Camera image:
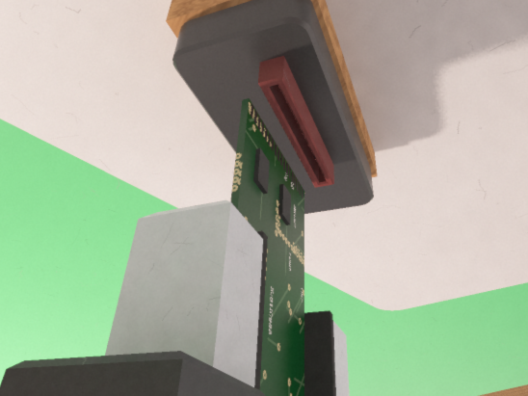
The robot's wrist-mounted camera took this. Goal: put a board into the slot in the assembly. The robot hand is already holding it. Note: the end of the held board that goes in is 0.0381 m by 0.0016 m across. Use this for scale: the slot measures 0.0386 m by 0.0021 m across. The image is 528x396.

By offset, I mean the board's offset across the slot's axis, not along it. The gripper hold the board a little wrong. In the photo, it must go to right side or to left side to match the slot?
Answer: Right side

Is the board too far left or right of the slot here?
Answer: left

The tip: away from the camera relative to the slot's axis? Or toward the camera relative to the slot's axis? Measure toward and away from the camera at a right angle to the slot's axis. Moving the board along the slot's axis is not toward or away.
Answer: Away

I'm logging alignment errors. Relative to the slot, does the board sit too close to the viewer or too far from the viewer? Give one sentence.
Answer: It sits too far from the viewer.

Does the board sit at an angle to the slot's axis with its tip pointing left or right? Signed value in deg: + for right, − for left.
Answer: 0
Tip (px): [277, 150]
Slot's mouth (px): [301, 141]
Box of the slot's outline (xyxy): [268, 86, 326, 183]
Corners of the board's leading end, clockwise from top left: [242, 99], [249, 97], [304, 190], [299, 191]
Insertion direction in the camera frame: [0.04, -0.81, 0.59]
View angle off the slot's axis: 51 deg
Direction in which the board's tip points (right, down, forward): [0.05, -0.80, 0.59]
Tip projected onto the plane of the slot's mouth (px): [277, 144]
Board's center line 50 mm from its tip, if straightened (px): [268, 368]
